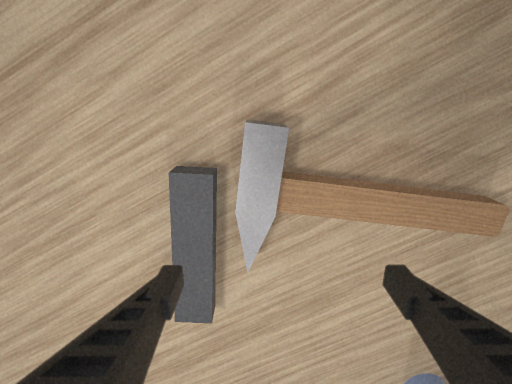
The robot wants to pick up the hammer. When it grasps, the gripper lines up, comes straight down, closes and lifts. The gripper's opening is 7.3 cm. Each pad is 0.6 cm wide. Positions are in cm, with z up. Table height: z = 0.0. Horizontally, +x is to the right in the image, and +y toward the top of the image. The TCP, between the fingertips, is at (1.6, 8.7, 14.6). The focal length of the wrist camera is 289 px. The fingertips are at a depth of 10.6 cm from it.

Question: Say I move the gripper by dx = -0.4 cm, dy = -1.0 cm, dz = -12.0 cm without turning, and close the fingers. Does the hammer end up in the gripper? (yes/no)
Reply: yes

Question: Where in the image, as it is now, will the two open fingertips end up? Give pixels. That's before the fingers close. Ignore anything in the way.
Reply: (216, 195) and (311, 195)

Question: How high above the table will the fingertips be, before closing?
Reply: 2.6 cm

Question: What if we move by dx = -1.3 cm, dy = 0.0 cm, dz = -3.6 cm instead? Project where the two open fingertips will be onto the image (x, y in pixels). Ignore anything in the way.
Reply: (175, 231) and (325, 231)

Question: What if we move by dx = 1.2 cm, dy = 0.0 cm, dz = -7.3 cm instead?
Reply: (232, 204) and (352, 204)

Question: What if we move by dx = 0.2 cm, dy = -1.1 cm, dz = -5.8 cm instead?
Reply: (212, 232) and (341, 232)

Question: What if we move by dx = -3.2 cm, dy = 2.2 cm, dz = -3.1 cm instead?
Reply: (125, 191) and (289, 191)

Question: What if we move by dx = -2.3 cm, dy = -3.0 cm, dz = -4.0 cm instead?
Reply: (162, 281) and (300, 281)

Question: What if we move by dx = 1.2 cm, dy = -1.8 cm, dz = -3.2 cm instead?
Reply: (226, 268) and (375, 268)

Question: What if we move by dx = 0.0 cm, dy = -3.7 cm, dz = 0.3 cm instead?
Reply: (189, 361) and (373, 360)
